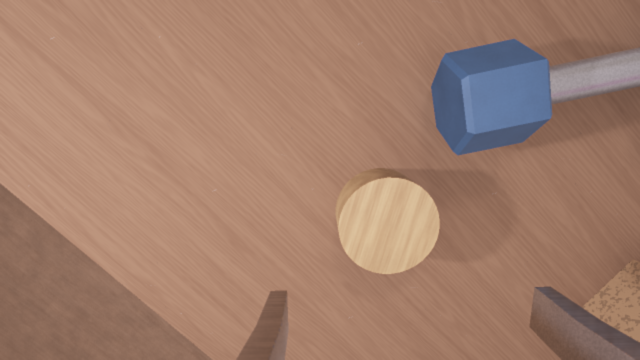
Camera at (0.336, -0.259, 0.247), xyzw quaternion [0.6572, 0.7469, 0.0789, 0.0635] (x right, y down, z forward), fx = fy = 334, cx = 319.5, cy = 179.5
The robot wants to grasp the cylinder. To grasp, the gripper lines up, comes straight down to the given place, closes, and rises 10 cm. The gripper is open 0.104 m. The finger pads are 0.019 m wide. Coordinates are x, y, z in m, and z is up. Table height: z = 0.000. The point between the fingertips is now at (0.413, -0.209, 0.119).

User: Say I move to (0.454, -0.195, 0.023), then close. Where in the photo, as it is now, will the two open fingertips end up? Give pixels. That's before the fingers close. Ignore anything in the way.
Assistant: (311, 286) and (453, 284)

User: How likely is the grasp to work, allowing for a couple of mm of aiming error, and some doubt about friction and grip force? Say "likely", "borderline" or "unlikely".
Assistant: unlikely

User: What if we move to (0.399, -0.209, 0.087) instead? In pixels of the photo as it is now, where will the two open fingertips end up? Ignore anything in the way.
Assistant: (296, 249) and (499, 246)

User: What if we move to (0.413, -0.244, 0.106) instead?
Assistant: (215, 286) and (440, 282)

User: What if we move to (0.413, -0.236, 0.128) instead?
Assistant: (217, 317) and (479, 313)

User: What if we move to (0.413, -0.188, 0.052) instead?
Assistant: (331, 251) and (497, 249)

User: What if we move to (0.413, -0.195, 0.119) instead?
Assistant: (320, 314) and (563, 311)

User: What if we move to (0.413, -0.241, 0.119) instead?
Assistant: (211, 302) and (457, 299)

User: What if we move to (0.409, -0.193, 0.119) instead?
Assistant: (326, 306) and (570, 302)
